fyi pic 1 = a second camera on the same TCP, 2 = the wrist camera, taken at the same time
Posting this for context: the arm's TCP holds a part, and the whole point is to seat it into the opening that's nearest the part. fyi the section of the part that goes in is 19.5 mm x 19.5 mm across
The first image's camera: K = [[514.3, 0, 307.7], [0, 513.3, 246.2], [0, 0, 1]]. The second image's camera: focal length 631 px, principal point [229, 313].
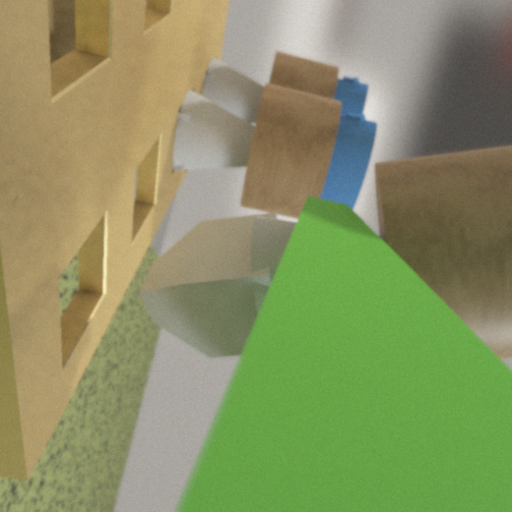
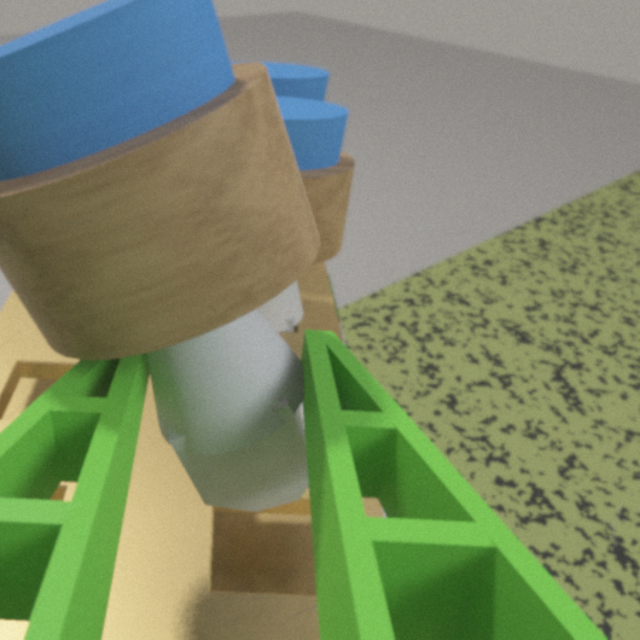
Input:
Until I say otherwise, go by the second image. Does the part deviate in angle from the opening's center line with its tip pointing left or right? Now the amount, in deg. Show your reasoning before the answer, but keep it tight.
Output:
Tip at [275, 488]
50 mm back along its center line: [171, 268]
If it were straight, that would be at [304, 251]
The difference has a component of 129.4 px left
At about 6.86 px/mm, that's 129.4 / 6.86 = 18.9 mm
Its tail end leans asin(18.9 / 50) = 22° that way, so its tip points right
Answer: 22 degrees right
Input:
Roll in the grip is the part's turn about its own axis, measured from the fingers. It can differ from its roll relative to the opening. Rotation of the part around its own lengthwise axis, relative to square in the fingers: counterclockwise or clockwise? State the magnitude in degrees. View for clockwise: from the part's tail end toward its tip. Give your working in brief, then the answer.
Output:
Across its tip, its midline runs from [254, 494] to [296, 482]
Square in the fingers, that would run from [254, 493] to [296, 484]
So it's rolled about 4° counterclockwise
Answer: 4 degrees counterclockwise
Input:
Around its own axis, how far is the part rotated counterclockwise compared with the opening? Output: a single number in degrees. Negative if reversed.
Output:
3
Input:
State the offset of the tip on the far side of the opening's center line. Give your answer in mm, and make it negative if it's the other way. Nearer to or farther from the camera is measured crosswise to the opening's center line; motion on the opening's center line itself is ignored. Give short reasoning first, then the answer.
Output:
The second image: tip at [275, 488], opening at [269, 539]
The first image: tip at [151, 293], opening at [85, 287]
Let g be the gap along the axis, d the offset away from the second image's camera, and s the offset to the right in the second image
s ≈ -0.1 mm
In the second image it looks 9.1 mm out along the axis: 0.61 g + 0.8 d = 9.1
In the first image it looks 12.3 mm out along the axis: 0.96 g + 0.22 d + 0.15 s = 12.3
Solving: g = 12.4 mm, d = 1.9 mm
Answer: 1.9
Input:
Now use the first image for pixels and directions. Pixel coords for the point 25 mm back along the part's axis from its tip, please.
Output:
[272, 281]
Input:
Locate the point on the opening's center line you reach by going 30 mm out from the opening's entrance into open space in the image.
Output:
[236, 317]
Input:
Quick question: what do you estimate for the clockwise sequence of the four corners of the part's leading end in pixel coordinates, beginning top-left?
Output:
[150, 265], [163, 294], [153, 322], [138, 292]
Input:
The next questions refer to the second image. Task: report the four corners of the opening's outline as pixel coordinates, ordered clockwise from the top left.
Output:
[214, 492], [320, 497], [333, 594], [210, 589]
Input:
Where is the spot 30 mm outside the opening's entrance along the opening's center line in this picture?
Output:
[283, 426]
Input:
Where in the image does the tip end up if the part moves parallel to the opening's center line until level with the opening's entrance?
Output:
[269, 530]
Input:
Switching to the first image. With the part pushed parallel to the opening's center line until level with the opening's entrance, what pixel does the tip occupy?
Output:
[89, 281]
